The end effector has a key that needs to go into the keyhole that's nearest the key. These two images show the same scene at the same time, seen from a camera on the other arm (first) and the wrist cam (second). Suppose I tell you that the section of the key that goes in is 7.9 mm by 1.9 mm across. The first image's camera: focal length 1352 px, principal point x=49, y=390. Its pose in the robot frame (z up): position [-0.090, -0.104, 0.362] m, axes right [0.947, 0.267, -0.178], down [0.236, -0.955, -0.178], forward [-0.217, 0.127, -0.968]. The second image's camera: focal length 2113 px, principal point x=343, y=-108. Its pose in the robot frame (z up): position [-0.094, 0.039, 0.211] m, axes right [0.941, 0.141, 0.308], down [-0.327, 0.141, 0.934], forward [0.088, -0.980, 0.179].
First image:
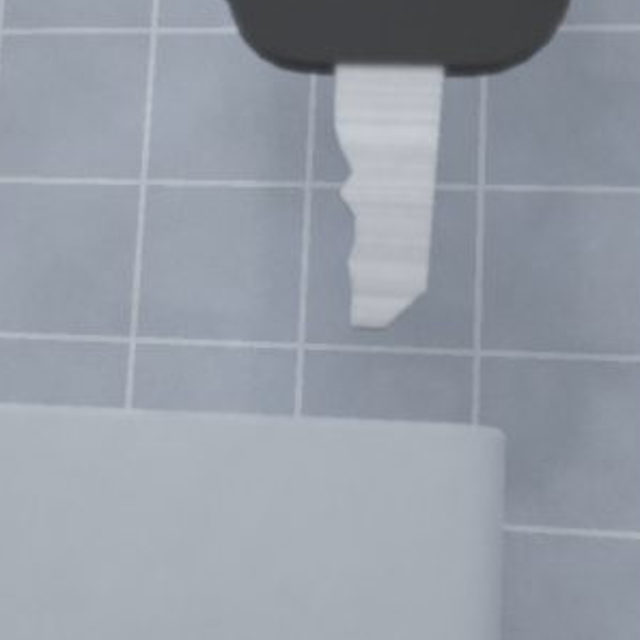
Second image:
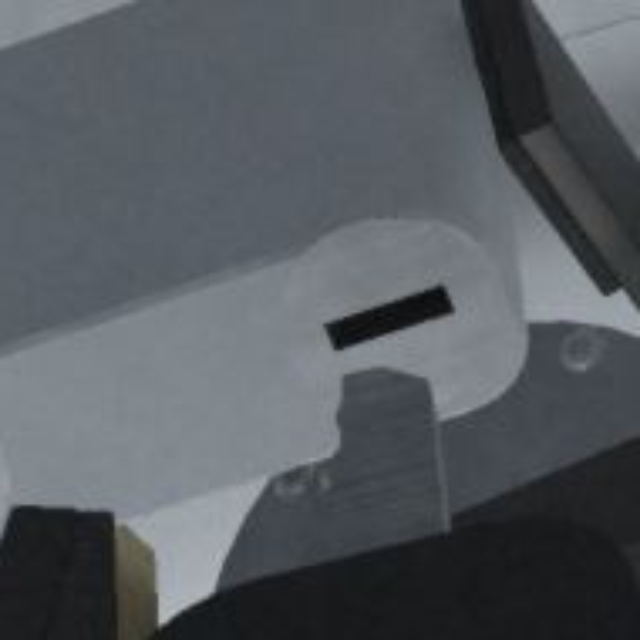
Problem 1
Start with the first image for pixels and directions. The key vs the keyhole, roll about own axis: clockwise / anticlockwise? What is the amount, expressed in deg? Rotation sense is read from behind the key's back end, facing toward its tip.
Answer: Clockwise, 6 deg

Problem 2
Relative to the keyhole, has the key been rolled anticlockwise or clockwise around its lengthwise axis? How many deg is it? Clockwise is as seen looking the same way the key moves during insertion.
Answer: Clockwise, 6 deg

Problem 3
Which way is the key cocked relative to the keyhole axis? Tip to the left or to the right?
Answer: Left

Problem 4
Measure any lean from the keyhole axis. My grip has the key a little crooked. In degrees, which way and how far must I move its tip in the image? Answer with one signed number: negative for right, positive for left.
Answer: -3°

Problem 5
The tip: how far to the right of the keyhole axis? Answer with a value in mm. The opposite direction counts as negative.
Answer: -1.4

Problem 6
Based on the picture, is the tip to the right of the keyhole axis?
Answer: No
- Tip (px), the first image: x=367, y=327
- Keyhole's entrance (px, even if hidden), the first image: x=384, y=428
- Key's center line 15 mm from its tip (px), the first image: x=383, y=130
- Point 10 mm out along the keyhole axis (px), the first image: x=388, y=294
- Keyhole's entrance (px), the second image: x=389, y=317
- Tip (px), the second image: x=366, y=384
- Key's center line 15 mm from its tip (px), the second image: x=373, y=523
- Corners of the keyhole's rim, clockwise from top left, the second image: x=323, y=323, x=443, y=283, x=455, y=312, x=335, y=351
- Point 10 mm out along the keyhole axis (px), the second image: x=388, y=399
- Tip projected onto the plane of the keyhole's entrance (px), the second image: x=367, y=324
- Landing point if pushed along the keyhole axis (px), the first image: x=364, y=427

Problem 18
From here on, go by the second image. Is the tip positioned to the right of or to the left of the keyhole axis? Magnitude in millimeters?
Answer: Left, 1.3 mm
